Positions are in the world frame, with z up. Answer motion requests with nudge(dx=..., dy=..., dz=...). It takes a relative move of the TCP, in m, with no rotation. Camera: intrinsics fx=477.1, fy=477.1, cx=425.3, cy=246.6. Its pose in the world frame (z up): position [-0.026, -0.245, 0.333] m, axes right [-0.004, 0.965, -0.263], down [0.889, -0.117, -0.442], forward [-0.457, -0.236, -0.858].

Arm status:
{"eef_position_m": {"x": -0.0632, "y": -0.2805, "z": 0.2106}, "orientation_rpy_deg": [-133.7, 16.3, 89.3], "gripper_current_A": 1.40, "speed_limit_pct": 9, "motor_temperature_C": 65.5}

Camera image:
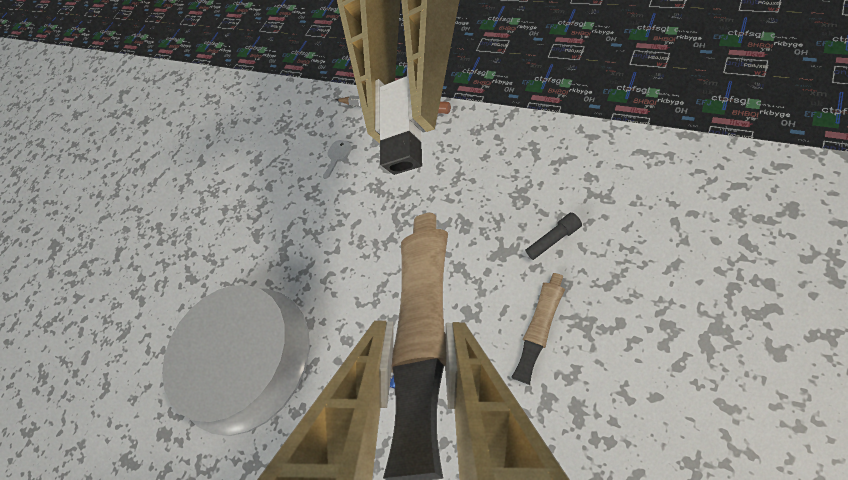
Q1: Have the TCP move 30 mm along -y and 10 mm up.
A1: nudge(dx=0.0000, dy=-0.0300, dz=0.0100)

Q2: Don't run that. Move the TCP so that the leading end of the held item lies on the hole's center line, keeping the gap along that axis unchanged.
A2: nudge(dx=-0.0005, dy=-0.0090, dz=-0.0034)
